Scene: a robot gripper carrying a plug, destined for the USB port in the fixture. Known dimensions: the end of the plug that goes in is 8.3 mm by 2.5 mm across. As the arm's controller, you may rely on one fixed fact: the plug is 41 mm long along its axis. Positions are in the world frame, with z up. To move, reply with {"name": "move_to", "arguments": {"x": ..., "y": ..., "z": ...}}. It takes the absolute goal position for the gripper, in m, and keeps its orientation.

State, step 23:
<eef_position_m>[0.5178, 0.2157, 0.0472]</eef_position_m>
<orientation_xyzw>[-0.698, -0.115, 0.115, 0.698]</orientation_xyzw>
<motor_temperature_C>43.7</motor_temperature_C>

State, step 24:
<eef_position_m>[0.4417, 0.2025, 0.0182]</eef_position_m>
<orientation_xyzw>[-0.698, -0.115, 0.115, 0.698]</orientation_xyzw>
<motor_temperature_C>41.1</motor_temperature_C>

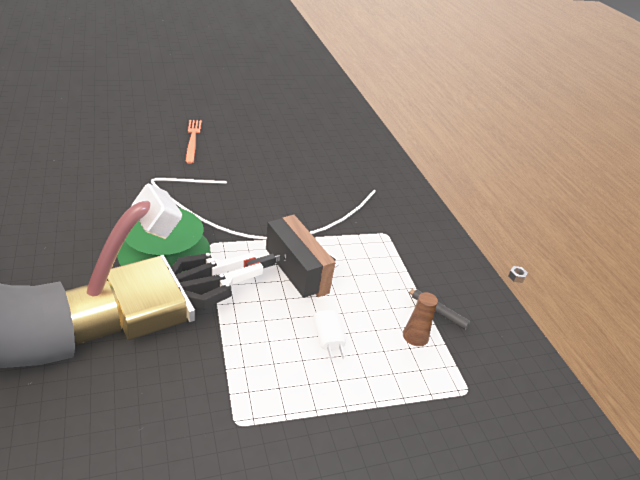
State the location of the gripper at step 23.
[0.5178, 0.2157, 0.0472]
